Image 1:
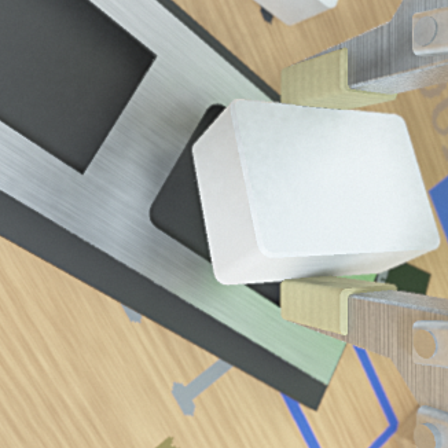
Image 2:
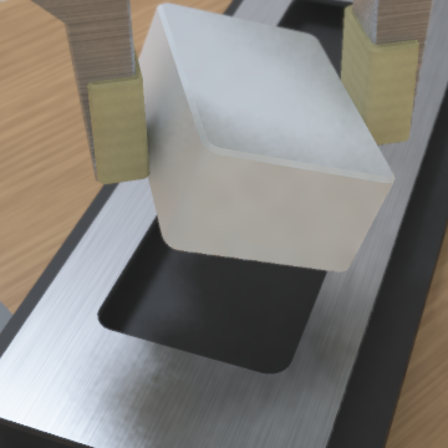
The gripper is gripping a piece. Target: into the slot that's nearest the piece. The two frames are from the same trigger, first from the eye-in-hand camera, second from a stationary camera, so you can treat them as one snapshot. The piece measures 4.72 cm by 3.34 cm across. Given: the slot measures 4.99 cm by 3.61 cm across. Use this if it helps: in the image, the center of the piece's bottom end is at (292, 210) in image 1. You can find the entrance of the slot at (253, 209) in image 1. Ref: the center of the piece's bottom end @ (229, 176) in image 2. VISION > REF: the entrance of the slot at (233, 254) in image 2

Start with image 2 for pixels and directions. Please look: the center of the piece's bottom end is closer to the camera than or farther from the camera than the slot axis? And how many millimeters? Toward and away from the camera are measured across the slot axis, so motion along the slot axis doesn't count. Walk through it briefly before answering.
Image 2: leading end at (229, 176), slot at (233, 254)
Image 1: leading end at (292, 210), slot at (253, 209)
Let g be the gap along the axis, d the offset away from image 2's camera, and s the offset to the right in image 2
s ≈ -0.4 mm
In image 2 it looks 13.9 mm out along the axis: 0.72 g + 0.7 d = 13.9
In image 1 it looks 9.2 mm out along the axis: 0.54 g - 0.83 d + 0.17 s = 9.2
Solving: g = 18.5 mm, d = 0.9 mm
=> Farther, 0.9 mm
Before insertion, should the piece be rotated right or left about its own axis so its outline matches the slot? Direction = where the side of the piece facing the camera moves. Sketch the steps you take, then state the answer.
Across its leading end, its midline runs from (145, 162) to (308, 189)
Matched to the slot, that would run from (151, 136) to (309, 216)
So it's rolled about 32° right
=> Left
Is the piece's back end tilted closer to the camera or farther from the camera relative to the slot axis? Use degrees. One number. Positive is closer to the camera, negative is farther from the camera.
-6
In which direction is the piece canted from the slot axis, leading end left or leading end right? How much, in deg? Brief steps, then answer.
Leading end at (229, 176)
20 mm back along its center line: (269, 84)
If it were straight, that would be at (228, 85)
The difference has a component of 41.2 px right
At about 5.88 px/mm, that's 41.2 / 5.88 = 7.0 mm
Its back end leans asin(7.0 / 20) = 20° that way, so its leading end points left
=> Left, 20°
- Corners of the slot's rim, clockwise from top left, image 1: (213, 96), (342, 202), (289, 314), (142, 219)
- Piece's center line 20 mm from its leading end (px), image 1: (342, 176)
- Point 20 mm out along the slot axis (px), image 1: (298, 209)
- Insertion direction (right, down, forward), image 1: [-0.54, 0.00, 0.84]
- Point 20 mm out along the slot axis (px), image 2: (231, 173)
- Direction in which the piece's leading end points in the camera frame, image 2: [-0.33, 0.82, 0.46]
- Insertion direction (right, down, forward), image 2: [0.03, 0.82, 0.58]
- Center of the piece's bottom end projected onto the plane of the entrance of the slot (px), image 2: (230, 251)
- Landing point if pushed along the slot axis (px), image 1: (250, 210)
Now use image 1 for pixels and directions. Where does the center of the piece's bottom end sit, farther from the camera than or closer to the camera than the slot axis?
Closer
